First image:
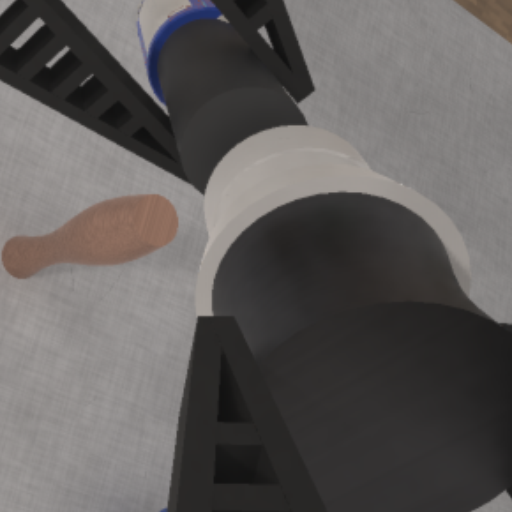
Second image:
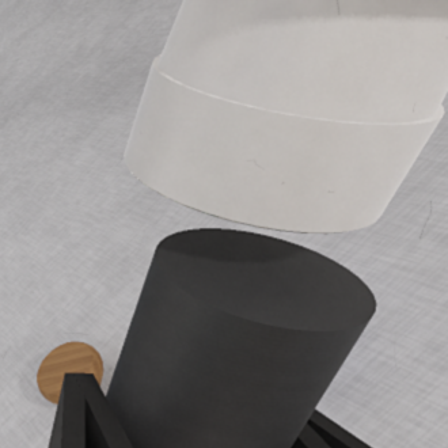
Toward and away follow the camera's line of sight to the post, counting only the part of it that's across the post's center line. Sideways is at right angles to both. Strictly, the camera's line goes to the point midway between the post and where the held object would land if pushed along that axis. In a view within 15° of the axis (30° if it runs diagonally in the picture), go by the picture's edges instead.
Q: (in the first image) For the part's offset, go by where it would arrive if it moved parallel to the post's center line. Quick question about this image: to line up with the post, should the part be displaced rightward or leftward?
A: It should be displaced leftward.
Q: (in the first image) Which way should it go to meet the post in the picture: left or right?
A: Left
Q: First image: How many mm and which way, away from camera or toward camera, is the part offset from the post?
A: 10.1 mm away from the camera.
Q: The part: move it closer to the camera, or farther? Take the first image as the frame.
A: Closer
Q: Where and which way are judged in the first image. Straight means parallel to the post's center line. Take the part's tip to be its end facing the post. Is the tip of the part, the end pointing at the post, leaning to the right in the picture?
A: Yes
